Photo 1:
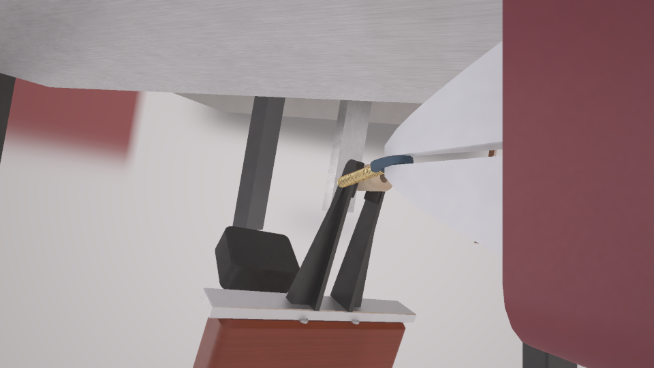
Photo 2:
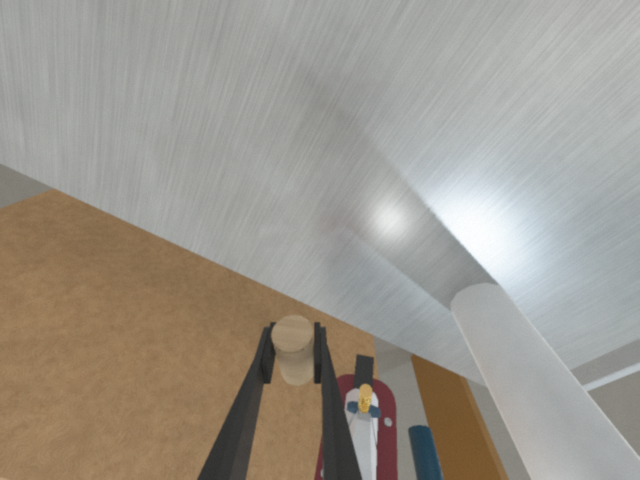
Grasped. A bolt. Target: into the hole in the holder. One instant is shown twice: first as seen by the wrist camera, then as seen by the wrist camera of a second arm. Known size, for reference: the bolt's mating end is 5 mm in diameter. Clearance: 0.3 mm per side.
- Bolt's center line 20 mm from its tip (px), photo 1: (367, 173)
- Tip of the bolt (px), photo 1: (341, 182)
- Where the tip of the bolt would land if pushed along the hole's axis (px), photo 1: (338, 182)
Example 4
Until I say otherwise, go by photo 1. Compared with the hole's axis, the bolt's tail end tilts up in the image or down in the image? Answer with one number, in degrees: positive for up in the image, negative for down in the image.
11
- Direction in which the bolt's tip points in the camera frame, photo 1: [-0.49, 0.18, 0.85]
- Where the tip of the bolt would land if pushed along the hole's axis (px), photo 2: (366, 388)
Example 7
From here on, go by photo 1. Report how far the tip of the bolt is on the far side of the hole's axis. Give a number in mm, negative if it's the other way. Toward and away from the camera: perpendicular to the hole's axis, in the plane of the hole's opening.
-27
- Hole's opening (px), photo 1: (384, 177)
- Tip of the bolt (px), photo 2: (365, 391)
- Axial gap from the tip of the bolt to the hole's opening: 2 mm
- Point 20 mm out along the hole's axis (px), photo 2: (302, 389)
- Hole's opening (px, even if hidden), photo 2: (298, 366)
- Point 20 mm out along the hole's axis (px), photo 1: (412, 176)
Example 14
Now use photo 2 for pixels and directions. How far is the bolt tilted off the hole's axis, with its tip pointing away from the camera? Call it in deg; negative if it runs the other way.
-10
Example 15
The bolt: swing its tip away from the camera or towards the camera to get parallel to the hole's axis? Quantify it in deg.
10° away
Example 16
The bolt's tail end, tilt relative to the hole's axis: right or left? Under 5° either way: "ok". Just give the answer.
ok
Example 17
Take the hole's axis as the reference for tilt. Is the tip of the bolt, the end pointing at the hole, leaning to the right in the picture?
No
